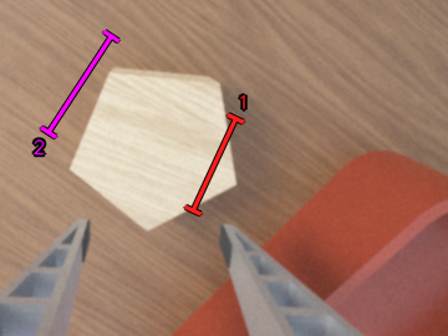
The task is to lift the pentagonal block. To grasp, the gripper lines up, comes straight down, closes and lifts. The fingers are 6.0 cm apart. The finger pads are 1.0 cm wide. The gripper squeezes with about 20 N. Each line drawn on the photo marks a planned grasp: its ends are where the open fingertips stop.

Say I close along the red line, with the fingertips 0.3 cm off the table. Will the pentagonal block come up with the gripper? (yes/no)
no
